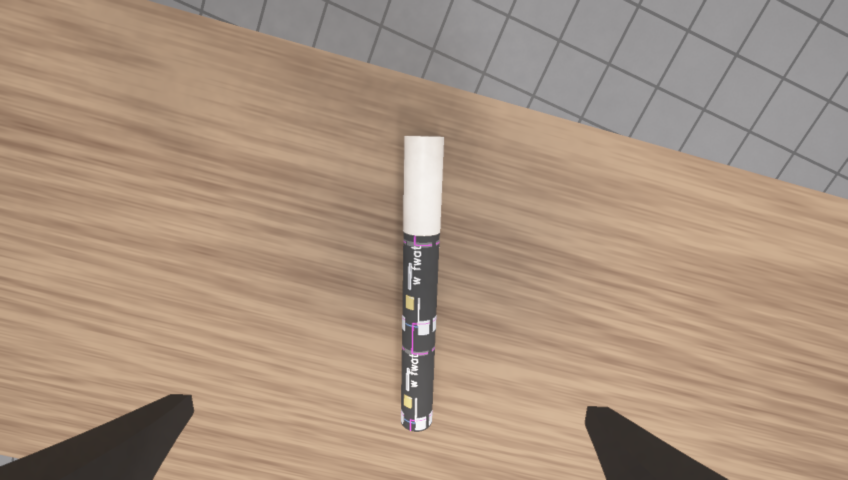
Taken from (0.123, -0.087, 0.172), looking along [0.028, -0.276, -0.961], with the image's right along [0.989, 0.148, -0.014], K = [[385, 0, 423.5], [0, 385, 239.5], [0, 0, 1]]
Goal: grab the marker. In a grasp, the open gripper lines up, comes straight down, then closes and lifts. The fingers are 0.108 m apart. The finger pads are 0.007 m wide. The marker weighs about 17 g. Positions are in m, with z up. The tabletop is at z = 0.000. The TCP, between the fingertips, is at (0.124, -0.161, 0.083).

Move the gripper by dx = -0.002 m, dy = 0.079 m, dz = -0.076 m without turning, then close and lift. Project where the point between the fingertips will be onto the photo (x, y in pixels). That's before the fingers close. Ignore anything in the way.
(427, 116)

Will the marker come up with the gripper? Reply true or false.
false
